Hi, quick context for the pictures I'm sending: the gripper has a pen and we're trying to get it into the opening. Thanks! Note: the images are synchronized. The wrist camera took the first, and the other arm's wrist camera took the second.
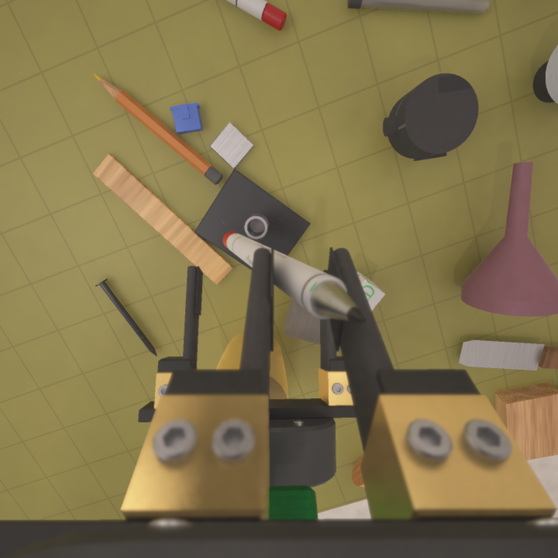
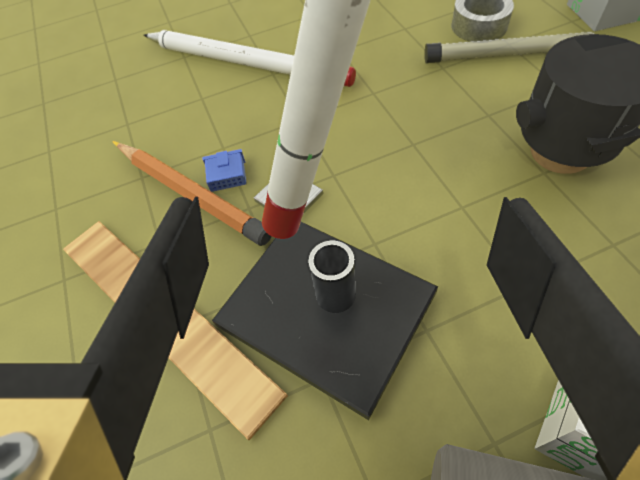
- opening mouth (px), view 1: (256, 227)
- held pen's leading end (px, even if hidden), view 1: (231, 240)
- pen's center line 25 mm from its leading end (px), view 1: (239, 245)
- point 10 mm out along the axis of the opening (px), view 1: (255, 229)
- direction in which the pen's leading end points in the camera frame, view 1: [-0.31, -0.22, 0.92]
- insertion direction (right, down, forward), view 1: [-0.01, -0.26, 0.97]
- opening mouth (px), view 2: (331, 259)
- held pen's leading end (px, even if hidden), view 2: (279, 225)
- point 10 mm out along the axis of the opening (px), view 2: (329, 244)
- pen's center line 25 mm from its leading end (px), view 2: (295, 163)
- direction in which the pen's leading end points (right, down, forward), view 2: [-0.22, 0.56, 0.80]
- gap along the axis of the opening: 29.1 mm
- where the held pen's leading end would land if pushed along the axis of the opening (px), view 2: (293, 274)
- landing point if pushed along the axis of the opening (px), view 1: (237, 234)

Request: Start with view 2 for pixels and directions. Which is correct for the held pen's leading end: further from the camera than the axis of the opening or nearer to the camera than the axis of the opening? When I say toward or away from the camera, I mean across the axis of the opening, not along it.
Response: nearer

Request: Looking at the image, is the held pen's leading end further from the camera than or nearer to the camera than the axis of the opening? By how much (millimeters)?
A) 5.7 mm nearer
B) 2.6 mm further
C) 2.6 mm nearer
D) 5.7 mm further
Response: C

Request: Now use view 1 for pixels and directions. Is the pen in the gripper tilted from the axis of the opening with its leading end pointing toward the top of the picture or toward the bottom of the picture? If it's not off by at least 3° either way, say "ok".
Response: ok

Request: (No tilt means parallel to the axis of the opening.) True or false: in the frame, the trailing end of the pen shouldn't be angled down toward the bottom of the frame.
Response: False
